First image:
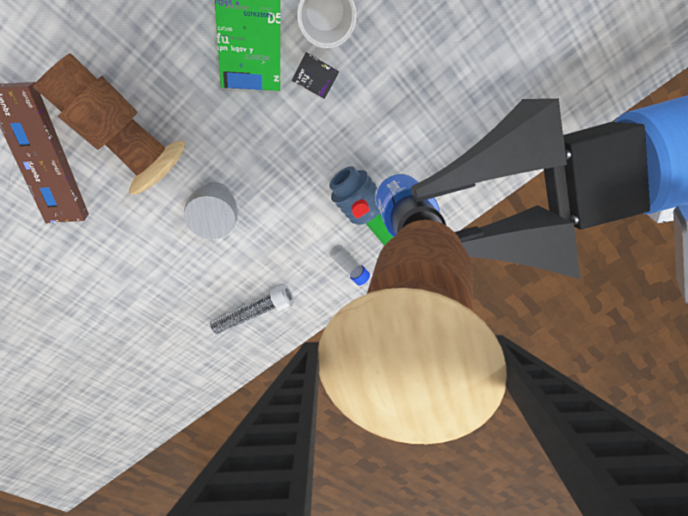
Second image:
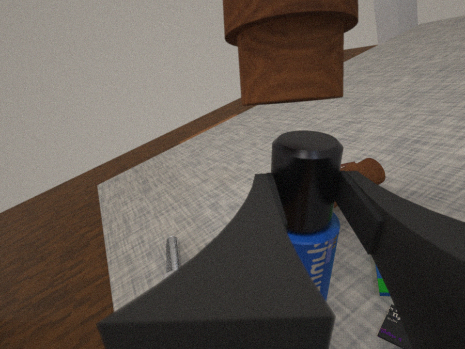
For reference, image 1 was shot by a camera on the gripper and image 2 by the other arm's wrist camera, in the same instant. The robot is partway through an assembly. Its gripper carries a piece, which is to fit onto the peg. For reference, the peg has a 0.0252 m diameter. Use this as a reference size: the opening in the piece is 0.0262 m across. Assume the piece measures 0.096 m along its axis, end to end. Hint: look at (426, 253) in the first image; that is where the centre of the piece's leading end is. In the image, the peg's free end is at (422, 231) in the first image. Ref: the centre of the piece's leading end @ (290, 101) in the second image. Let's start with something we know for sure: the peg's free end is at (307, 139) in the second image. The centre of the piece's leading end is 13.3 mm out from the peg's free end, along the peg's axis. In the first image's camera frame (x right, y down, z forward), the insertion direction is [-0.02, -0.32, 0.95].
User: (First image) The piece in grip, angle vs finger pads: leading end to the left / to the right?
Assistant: right

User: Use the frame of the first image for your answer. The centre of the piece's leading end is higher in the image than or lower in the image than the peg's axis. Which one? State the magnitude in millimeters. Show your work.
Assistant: Leading end at (426, 253), peg at (422, 231)
Gap along the axis ≈ 13.3 mm
Pushed straight on, it lands at (421, 244)
Its miss has a component of 13.1 px toward the bottom of the picture
Scale that way ≈ 1.92 px/mm
Offset = 13.1 / 1.92 = 6.8 mm
Answer: 6.8 mm lower

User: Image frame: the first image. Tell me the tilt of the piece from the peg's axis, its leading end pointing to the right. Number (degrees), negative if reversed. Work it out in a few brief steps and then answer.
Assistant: Leading end at (426, 253)
50 mm back along its center line: (418, 305)
If it were straight, that would be at (451, 293)
The difference has a component of 30.9 px to the left
At about 2.62 px/mm, that's 30.9 / 2.62 = 11.8 mm
Its rear end leans asin(11.8 / 50) = 14° that way, so its leading end points to the right
Answer: +14

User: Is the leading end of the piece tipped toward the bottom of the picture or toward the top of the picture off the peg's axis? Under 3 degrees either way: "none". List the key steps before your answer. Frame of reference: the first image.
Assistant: Leading end at (426, 253)
50 mm back along its center line: (418, 305)
If it were straight, that would be at (451, 293)
The difference has a component of 14.0 px toward the bottom of the picture
At about 2.43 px/mm, that's 14.0 / 2.43 = 5.8 mm
Its rear end leans asin(5.8 / 50) = 7° that way, so its leading end points toward the top of the picture
Answer: up
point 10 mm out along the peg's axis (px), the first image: (426, 237)
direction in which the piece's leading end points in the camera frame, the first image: [0.22, -0.42, 0.88]
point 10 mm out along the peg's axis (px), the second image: (310, 112)
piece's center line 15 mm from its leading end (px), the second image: (289, 55)
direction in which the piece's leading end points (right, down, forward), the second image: [0.08, 0.97, 0.22]
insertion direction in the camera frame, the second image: [0.02, 0.89, 0.46]
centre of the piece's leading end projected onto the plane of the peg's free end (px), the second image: (288, 138)

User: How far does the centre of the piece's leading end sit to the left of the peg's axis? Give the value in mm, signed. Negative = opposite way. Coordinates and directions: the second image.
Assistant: +6.8

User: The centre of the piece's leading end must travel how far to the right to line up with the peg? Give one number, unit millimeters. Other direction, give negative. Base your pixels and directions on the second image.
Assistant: +6.8
